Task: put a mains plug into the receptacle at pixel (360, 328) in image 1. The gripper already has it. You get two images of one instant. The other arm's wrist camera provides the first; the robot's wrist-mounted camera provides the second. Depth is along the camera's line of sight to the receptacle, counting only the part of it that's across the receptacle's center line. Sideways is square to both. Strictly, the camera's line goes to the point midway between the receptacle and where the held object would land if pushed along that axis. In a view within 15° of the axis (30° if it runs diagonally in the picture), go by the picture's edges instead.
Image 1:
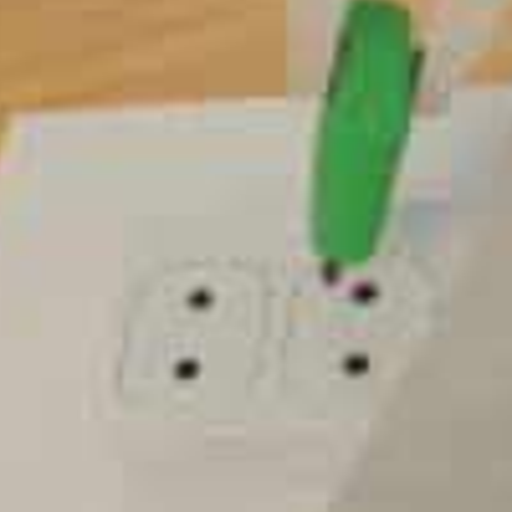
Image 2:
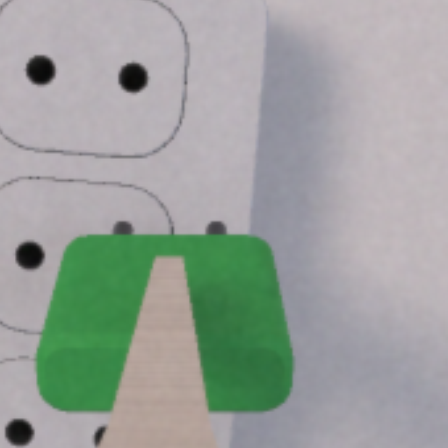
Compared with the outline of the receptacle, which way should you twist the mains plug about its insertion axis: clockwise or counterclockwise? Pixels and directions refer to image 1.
Twist it clockwise.
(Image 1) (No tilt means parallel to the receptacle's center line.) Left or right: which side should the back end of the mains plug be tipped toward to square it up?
Left
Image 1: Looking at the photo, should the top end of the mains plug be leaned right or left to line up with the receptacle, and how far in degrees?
Left, 19°
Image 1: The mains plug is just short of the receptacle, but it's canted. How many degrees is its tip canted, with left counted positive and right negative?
+19°
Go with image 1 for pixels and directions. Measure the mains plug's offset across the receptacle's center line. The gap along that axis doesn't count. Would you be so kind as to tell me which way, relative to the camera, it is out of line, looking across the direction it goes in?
Away from the camera
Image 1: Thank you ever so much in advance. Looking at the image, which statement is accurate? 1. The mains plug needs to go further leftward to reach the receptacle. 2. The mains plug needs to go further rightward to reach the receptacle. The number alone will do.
2
